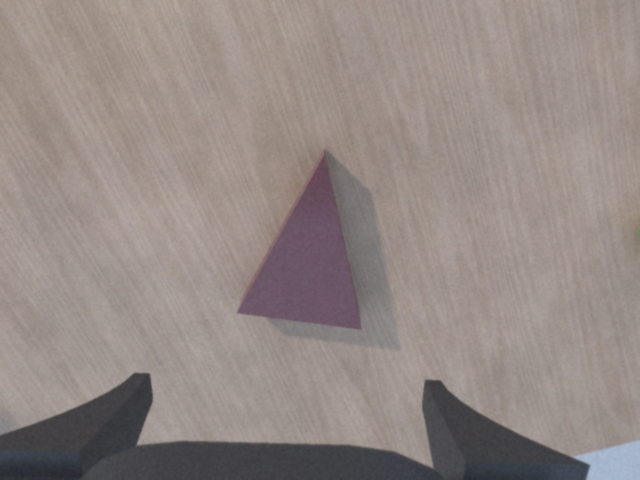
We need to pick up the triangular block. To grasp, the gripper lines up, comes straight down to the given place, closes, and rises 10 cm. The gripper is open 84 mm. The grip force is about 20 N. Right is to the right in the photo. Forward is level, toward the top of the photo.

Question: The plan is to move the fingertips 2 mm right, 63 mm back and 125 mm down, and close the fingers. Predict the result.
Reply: The fingers miss it, and close on air.

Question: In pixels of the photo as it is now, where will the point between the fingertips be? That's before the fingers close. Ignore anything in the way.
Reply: (309, 339)

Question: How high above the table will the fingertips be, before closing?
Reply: 6 mm

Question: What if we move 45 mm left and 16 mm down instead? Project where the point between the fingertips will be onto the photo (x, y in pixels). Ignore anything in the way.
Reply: (158, 356)

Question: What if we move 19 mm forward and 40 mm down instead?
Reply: (294, 278)

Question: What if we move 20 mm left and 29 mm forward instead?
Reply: (215, 307)

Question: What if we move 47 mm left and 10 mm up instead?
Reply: (124, 409)

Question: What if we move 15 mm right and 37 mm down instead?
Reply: (334, 326)

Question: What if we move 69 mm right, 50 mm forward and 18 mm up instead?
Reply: (569, 267)
